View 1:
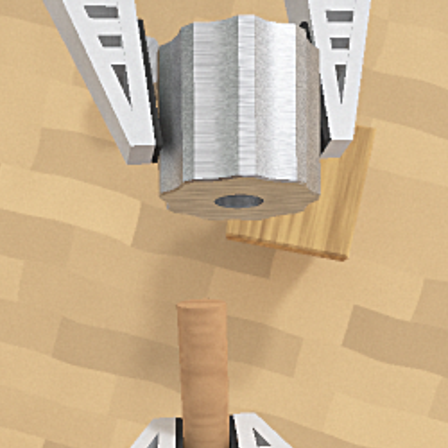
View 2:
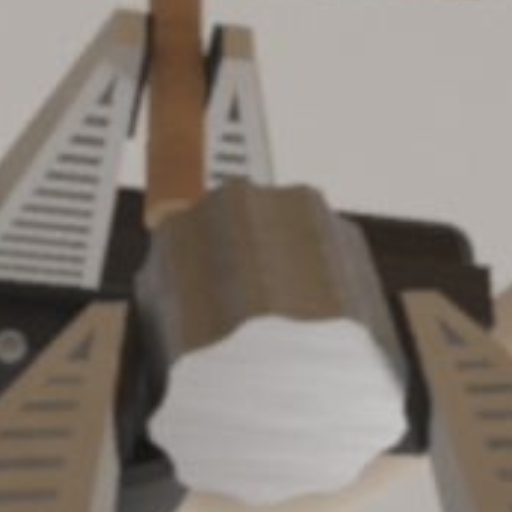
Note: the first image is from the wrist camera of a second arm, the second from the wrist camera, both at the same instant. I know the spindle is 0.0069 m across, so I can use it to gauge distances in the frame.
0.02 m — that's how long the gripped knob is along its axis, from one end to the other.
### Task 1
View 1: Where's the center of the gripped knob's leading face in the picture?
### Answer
(239, 201)
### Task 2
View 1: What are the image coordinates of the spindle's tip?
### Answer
(201, 303)
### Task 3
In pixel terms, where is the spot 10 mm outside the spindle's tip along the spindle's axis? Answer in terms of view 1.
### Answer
(198, 229)
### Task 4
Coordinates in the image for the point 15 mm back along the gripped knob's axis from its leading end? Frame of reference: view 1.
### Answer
(238, 97)
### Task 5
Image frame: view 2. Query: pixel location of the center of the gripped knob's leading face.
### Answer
(252, 273)
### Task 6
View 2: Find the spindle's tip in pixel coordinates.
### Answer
(176, 219)
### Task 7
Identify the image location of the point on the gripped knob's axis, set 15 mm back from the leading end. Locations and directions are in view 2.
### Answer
(274, 373)
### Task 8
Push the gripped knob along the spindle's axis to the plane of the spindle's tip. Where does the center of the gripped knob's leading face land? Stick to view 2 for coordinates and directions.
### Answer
(247, 173)
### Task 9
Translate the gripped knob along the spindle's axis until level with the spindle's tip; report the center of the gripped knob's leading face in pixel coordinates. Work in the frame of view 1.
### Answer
(240, 290)
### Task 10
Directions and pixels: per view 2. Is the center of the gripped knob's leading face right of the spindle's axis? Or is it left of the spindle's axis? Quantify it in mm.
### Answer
7.9 mm right
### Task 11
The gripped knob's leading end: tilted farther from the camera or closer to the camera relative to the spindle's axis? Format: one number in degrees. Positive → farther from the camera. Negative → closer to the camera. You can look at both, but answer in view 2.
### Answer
18
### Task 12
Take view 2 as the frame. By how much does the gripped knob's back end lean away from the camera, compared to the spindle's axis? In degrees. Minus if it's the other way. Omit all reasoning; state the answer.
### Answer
-18
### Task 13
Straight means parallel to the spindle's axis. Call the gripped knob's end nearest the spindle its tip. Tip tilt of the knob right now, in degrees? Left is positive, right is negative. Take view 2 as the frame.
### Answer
+5°
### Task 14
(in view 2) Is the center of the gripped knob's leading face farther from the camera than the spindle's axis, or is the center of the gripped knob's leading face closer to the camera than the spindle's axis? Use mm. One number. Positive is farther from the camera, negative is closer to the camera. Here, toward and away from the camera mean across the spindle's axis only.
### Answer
-7.9
